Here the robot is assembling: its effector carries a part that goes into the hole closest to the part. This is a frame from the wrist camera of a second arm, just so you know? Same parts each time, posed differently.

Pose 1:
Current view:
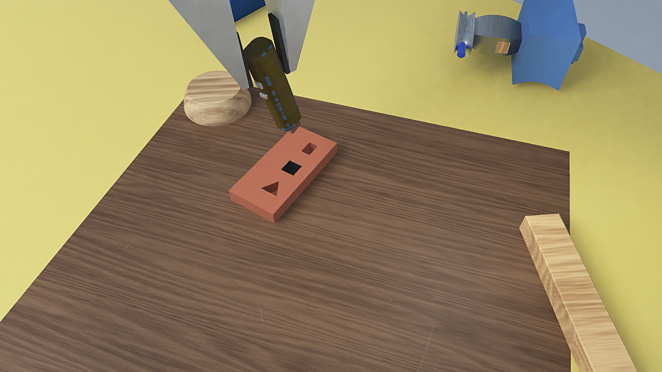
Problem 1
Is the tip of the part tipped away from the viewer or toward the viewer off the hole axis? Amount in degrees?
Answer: 9° away

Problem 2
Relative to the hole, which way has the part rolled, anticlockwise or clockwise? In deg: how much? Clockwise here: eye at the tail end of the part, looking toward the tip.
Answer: 4° clockwise

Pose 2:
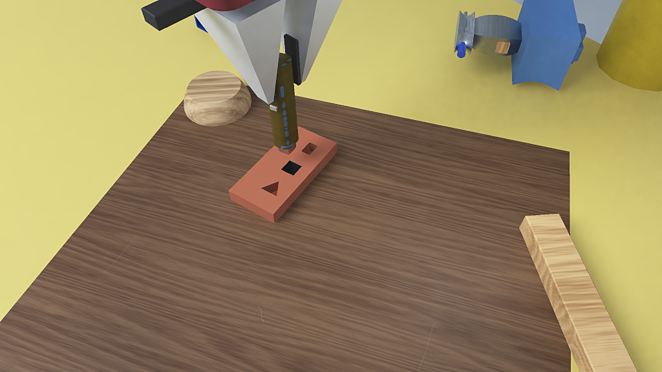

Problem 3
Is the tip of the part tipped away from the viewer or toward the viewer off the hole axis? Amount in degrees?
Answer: 3° toward

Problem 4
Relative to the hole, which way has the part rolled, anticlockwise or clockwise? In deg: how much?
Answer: 2° anticlockwise
